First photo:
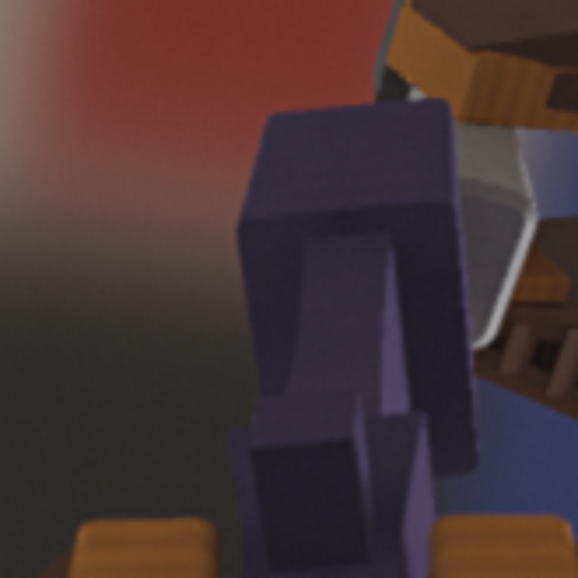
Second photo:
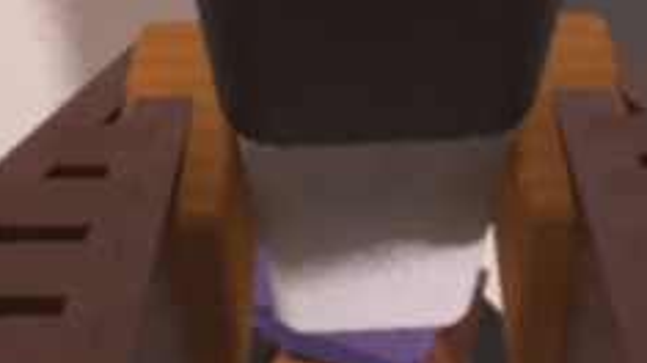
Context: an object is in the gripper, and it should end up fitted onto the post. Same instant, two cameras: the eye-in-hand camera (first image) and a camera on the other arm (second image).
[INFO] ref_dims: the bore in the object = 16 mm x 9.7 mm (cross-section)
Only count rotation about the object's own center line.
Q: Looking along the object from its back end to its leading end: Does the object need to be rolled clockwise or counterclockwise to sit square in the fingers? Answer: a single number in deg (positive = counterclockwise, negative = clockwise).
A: -7
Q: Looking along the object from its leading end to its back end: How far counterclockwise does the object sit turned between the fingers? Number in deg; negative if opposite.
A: -7
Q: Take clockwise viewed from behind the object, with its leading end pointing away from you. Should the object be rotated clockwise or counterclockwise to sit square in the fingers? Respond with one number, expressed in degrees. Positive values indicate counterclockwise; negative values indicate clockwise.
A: -7
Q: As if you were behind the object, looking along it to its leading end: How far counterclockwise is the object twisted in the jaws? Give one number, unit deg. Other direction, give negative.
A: 7
